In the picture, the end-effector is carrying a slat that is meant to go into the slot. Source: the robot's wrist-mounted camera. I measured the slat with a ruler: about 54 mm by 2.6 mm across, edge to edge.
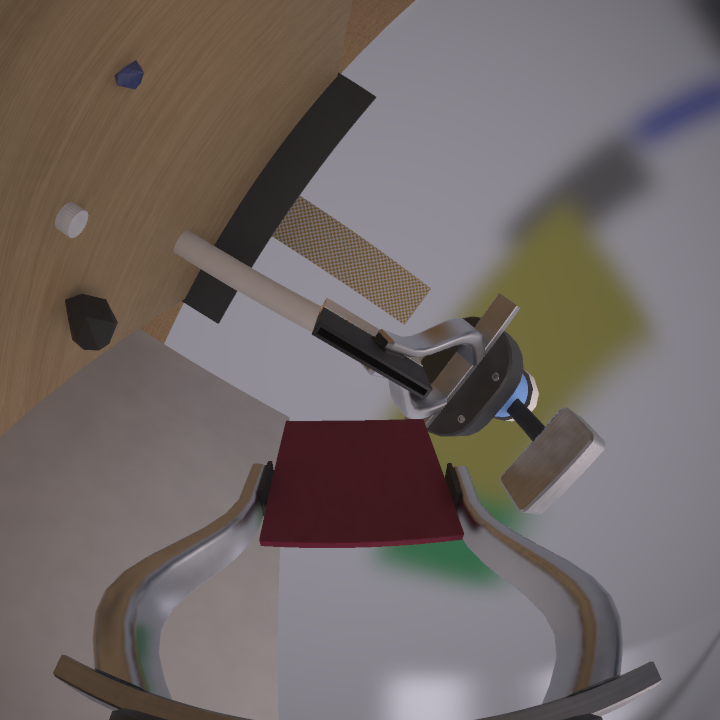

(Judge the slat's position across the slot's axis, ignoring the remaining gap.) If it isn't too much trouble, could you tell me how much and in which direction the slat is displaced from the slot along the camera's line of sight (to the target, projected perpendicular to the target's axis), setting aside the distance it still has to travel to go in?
16 mm away from the camera
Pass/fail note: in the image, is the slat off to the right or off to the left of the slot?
Off to the left
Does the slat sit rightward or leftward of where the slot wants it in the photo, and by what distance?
Leftward, 10 mm
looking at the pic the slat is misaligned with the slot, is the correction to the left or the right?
to the right
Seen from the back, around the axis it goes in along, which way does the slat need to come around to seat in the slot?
Clockwise
